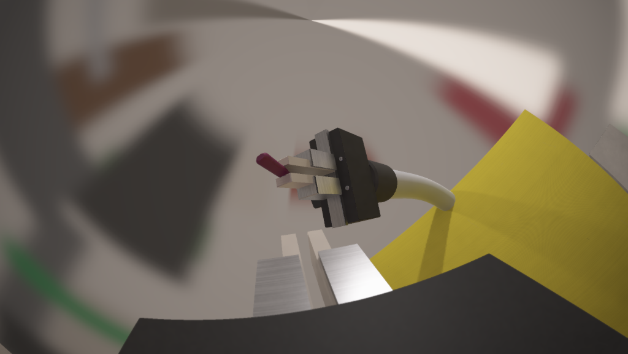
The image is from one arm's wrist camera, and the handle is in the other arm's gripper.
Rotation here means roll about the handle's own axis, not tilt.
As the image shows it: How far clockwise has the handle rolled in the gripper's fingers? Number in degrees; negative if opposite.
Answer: -25
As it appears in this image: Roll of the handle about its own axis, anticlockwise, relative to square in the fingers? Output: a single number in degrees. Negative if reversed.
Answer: 25
